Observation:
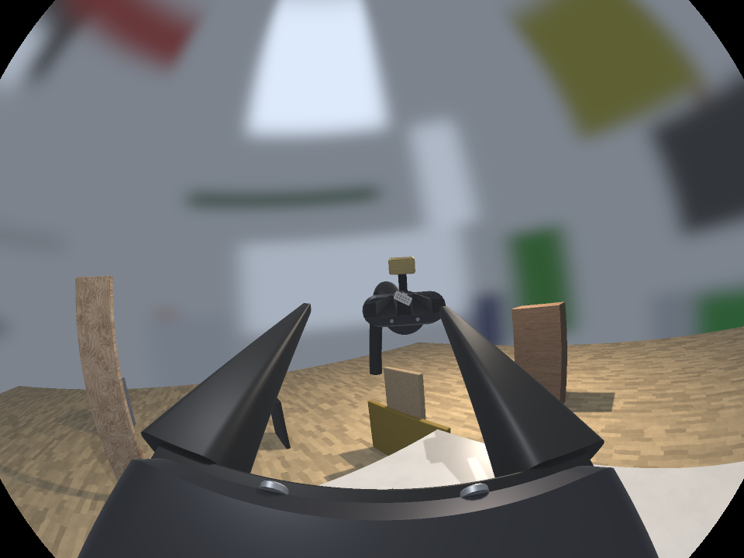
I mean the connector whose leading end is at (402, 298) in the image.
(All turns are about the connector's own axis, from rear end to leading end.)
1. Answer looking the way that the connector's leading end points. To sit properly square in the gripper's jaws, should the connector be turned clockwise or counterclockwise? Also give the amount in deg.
29° clockwise
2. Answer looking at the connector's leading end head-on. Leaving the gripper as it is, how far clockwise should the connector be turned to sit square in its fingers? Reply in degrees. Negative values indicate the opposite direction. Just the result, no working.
-29
